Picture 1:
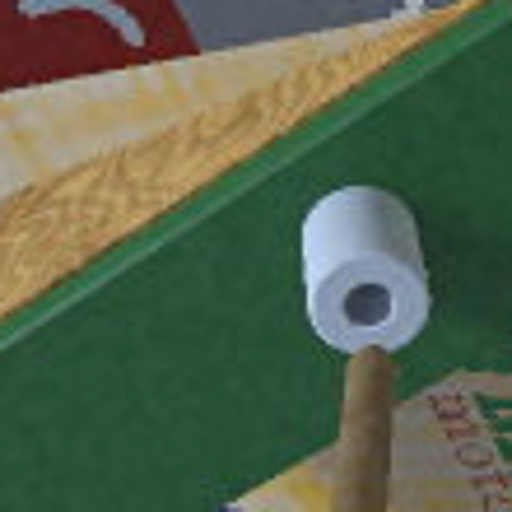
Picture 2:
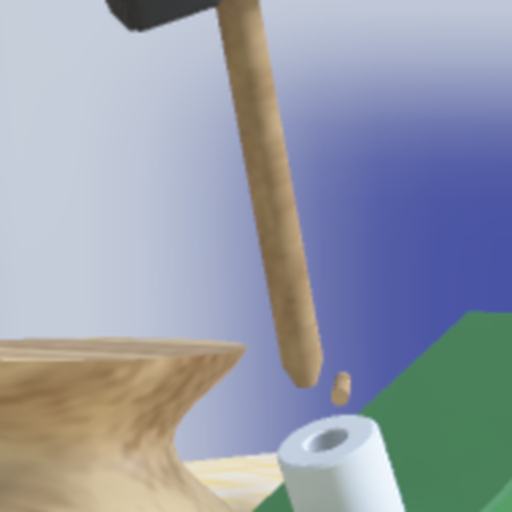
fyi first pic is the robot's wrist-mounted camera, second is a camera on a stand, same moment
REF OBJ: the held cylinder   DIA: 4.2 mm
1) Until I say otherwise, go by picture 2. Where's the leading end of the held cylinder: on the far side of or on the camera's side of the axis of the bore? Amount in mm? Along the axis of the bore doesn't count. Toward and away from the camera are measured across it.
Far side, 1.2 mm

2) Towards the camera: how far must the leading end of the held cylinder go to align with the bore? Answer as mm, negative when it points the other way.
1.2

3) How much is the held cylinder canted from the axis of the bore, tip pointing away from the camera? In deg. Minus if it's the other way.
-1.4

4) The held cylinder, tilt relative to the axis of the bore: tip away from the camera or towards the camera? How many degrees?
Towards, 1.4°

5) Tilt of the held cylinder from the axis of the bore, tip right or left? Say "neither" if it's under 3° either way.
Left

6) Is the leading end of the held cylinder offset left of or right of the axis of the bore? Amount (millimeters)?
Left, 0.2 mm

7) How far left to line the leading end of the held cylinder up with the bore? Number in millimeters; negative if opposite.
-0.2
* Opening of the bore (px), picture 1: (369, 306)
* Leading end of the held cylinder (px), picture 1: (373, 353)
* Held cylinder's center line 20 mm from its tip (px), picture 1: (360, 489)
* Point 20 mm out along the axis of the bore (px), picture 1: (388, 432)
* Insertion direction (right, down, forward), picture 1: [0.04, -0.46, 0.88]
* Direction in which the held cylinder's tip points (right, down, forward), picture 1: [0.17, -0.46, 0.87]
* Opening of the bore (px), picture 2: (326, 439)
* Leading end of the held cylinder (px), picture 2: (306, 384)
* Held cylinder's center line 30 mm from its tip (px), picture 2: (255, 104)
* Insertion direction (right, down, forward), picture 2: [0.22, 0.86, 0.46]
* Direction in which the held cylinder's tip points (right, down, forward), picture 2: [0.11, 0.90, 0.42]
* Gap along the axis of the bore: 6.2 mm
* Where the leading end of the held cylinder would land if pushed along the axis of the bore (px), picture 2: (323, 435)
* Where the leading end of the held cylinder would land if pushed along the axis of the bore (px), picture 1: (368, 317)
